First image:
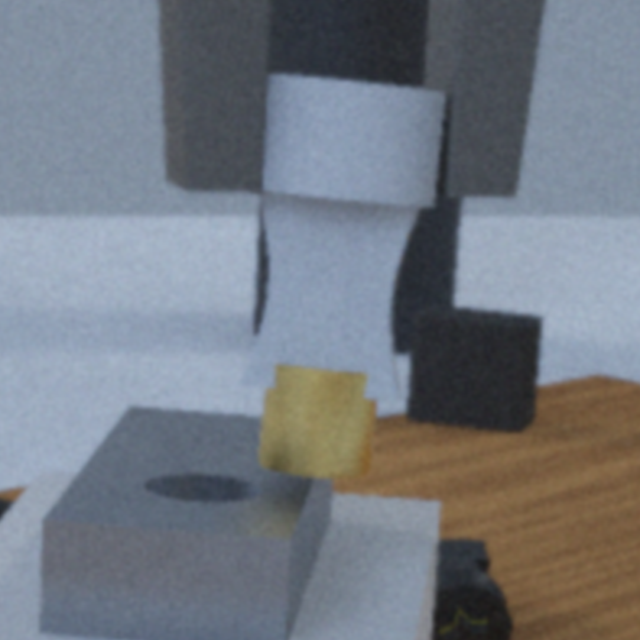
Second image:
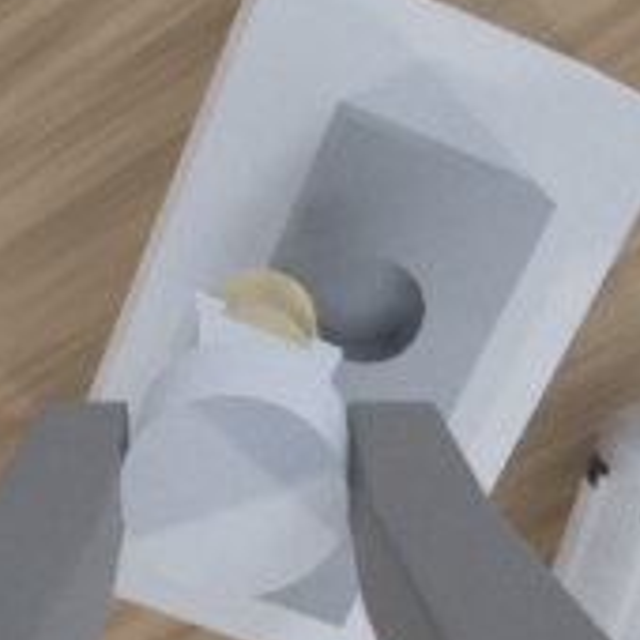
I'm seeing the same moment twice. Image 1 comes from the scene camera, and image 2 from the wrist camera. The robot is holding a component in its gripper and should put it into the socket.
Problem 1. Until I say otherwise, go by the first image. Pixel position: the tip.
(313, 470)
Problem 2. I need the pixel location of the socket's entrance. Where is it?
(202, 487)
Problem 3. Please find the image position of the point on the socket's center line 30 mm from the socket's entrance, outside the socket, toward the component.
(213, 241)
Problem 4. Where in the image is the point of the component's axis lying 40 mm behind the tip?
(346, 140)
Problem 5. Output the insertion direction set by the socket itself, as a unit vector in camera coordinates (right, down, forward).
[-0.06, 0.95, 0.32]
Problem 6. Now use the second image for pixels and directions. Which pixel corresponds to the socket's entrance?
(369, 311)
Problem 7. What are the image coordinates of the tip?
(259, 318)
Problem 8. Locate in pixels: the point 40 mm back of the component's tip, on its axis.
(237, 466)
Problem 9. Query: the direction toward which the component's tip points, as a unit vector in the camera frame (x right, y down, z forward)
[0.09, -0.47, 0.88]
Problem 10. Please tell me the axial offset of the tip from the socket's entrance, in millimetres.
2 mm
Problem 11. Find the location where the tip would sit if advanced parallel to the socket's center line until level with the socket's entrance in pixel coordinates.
(259, 314)
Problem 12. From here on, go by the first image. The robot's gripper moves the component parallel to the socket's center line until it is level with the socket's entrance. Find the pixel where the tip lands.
(312, 485)
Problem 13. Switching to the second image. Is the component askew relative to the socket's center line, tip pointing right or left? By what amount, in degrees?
right, 5°
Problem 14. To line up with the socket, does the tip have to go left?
no
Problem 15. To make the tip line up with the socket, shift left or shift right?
right
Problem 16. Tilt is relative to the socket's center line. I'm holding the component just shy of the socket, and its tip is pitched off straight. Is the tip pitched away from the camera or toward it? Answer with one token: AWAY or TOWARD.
TOWARD
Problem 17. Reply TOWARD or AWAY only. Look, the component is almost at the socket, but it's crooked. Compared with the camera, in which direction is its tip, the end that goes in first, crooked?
TOWARD
